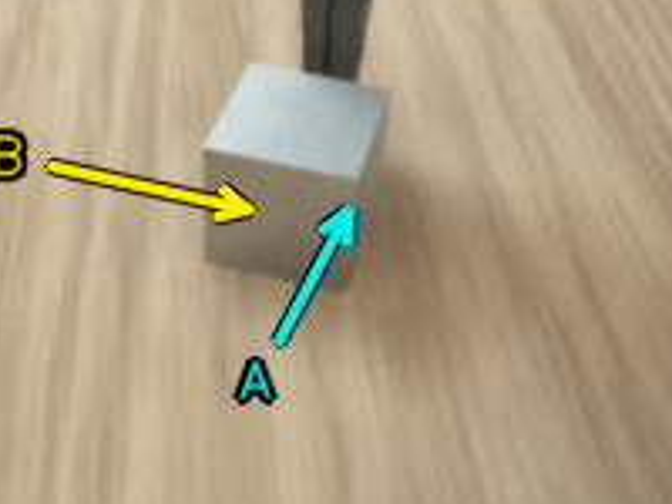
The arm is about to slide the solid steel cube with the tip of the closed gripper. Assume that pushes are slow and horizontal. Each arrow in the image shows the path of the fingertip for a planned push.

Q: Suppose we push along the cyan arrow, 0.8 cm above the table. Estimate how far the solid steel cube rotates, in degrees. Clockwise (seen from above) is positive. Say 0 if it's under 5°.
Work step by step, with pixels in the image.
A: The push goes from (279, 341) to (348, 211).
In the image, it goes mostly up.
The center of mass is at (297, 176). Projected to the push's height, it's at (295, 207).
The push's line passes right of the center of mass.
Pushing up, right of the center of mass, turns it counterclockwise.
Answer: -35
